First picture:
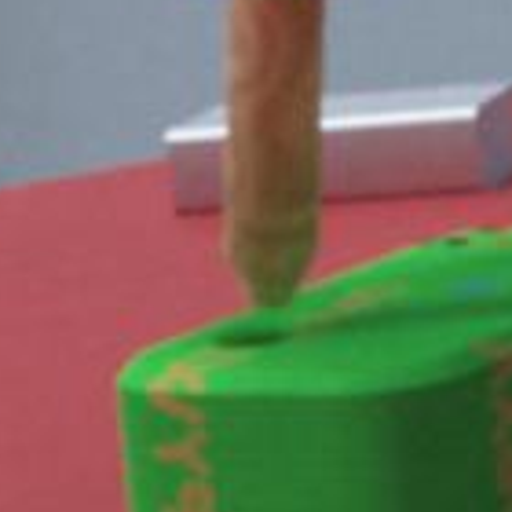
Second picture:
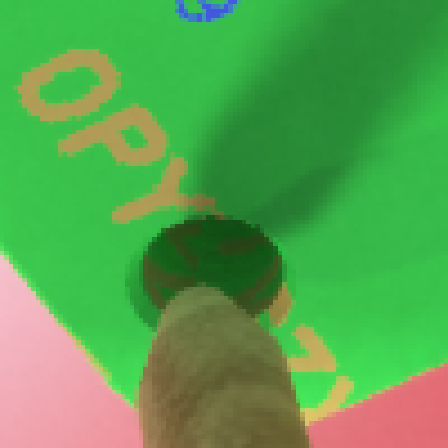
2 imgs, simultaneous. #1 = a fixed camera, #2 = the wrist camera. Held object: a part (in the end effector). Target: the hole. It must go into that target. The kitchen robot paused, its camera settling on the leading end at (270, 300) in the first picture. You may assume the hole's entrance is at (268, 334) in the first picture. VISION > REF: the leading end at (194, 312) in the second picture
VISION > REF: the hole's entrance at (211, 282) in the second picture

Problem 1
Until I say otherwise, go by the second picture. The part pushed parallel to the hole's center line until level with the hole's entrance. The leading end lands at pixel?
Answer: (199, 272)

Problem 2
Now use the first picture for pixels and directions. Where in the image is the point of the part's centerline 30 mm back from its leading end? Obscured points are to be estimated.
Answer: (275, 52)

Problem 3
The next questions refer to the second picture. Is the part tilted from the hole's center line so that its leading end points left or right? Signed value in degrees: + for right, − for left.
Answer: -17

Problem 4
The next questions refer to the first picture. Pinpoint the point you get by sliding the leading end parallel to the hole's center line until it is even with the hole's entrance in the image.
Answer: (273, 331)

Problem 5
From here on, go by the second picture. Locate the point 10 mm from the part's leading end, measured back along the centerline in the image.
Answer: (223, 431)

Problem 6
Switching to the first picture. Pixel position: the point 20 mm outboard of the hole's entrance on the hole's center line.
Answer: (250, 157)

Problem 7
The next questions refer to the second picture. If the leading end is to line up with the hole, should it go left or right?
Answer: right

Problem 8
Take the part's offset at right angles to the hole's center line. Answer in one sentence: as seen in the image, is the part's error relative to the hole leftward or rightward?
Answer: Its error is leftward.

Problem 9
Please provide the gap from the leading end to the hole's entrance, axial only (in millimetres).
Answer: 4 mm

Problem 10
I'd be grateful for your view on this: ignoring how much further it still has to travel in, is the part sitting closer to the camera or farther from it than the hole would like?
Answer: closer

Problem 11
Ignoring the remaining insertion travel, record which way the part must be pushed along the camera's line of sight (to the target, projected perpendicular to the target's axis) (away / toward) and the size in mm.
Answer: Away, 1 mm

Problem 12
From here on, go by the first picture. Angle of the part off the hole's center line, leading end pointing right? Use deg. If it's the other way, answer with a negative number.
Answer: -6

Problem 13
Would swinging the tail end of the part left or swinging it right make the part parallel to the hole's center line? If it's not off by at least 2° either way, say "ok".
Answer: left

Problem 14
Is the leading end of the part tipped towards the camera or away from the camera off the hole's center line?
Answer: away

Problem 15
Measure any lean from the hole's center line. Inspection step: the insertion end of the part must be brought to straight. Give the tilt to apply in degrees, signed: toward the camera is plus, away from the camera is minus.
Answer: 16°
